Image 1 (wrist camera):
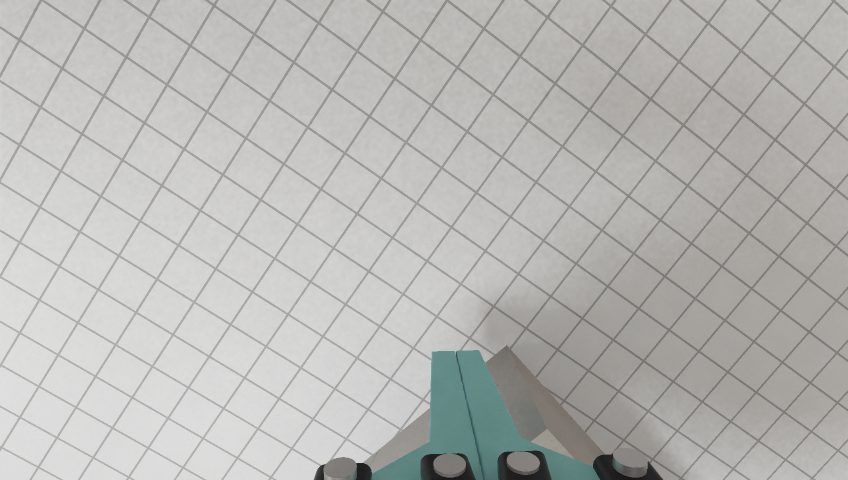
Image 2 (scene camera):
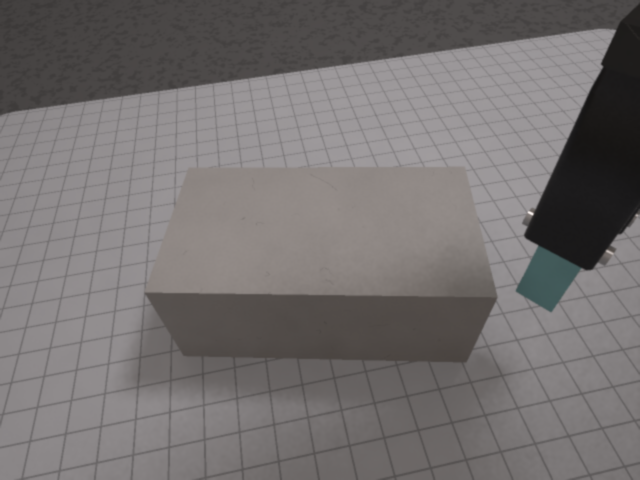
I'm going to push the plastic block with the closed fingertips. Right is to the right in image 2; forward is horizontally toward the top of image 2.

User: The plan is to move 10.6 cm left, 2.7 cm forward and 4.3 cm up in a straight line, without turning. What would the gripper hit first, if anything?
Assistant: The plastic block
